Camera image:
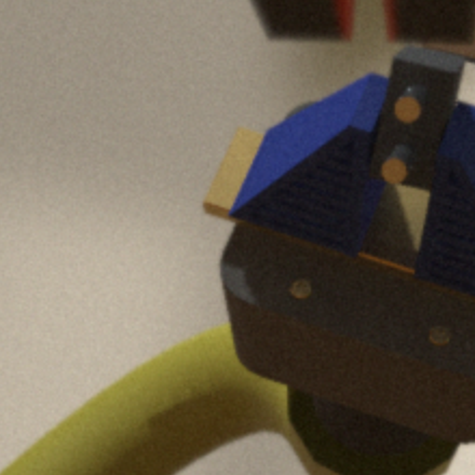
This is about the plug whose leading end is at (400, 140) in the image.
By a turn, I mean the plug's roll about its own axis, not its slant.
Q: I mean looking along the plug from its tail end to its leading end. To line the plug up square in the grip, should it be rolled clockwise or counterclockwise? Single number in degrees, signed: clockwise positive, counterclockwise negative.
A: -4

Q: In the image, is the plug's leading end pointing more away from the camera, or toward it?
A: toward
